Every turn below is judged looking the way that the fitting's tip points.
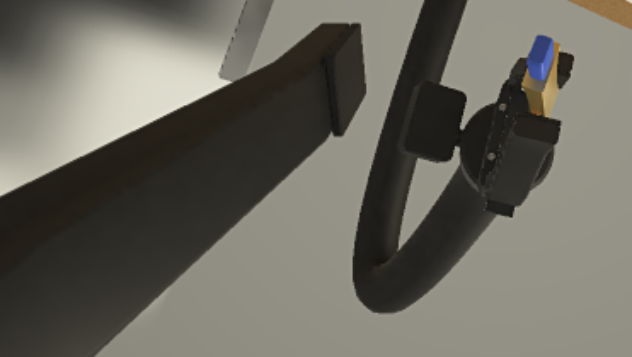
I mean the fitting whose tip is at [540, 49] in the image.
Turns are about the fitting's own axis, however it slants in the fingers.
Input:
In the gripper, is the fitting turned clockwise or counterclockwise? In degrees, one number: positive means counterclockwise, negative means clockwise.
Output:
7.9
